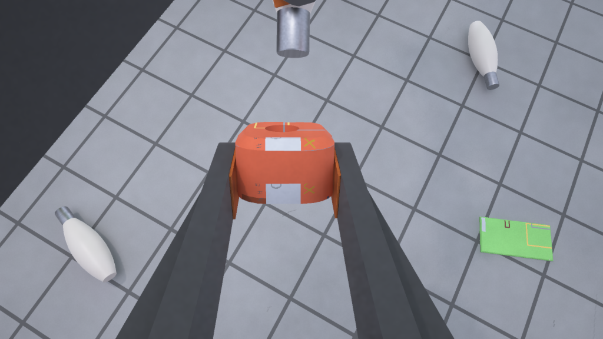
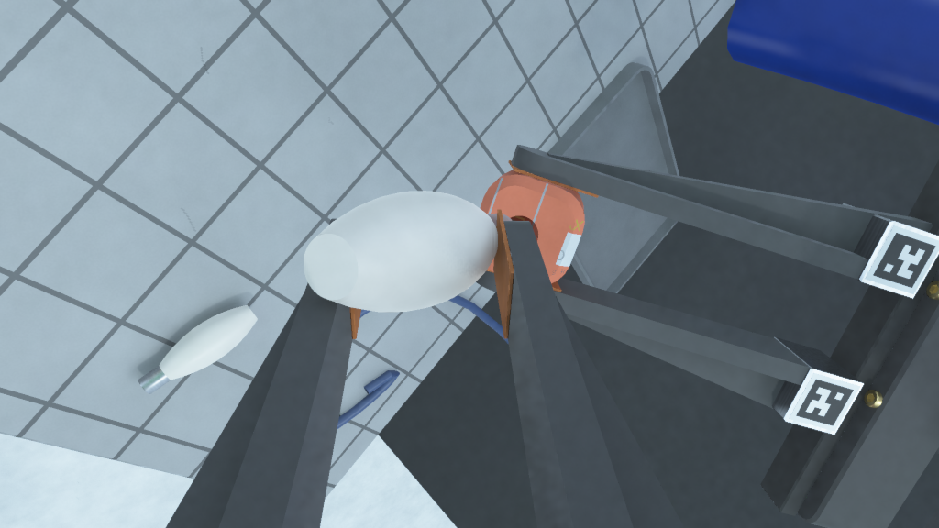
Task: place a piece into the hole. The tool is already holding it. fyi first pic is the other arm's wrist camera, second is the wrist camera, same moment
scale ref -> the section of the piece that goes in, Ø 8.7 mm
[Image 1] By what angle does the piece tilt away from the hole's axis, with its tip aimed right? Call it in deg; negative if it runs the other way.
-1

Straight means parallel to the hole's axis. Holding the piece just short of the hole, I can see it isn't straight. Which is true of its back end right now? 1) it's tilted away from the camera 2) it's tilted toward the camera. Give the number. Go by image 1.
1

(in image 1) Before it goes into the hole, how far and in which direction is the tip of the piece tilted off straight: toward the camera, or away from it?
16° toward the camera

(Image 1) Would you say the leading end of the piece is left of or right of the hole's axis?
right

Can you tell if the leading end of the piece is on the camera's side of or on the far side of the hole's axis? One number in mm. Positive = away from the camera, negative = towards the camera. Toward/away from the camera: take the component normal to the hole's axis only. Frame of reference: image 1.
3.9

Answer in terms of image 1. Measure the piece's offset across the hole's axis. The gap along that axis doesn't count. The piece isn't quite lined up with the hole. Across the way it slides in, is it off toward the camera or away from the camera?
away
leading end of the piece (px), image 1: (292, 53)
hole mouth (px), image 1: (282, 128)
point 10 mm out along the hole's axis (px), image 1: (281, 90)
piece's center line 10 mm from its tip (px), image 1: (293, 15)
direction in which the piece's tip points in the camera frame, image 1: [-0.02, 1.00, 0.03]
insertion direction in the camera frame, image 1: [-0.01, 0.95, 0.31]
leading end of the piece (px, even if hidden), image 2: (498, 233)
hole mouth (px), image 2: (519, 234)
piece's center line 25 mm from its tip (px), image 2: (444, 244)
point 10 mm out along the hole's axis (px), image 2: (515, 243)
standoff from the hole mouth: 19.1 mm
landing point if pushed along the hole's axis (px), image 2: (508, 217)
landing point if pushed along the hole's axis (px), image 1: (292, 125)

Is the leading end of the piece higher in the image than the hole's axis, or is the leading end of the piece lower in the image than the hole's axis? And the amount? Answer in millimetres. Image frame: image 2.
4.0 mm higher

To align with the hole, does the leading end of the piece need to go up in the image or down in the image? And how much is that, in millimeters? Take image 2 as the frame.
4.0 mm down

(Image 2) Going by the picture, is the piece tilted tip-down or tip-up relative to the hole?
tip-down
